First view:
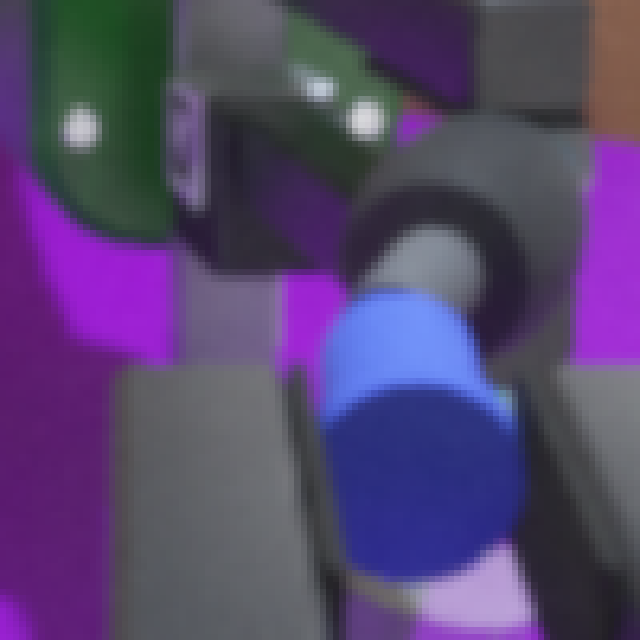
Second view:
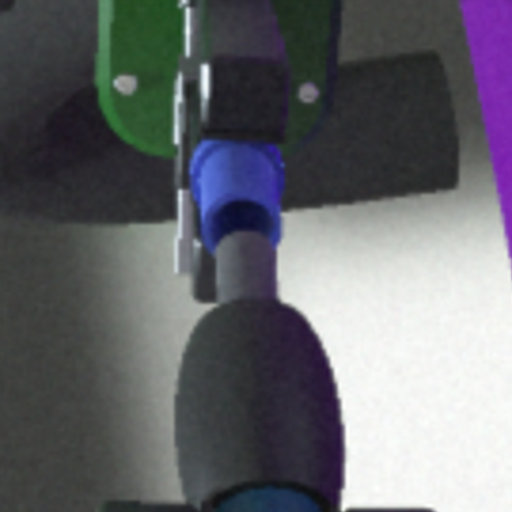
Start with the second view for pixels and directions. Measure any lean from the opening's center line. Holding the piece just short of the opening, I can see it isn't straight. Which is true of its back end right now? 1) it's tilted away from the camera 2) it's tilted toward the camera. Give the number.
1
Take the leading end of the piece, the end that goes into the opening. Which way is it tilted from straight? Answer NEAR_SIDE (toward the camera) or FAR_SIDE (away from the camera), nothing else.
NEAR_SIDE
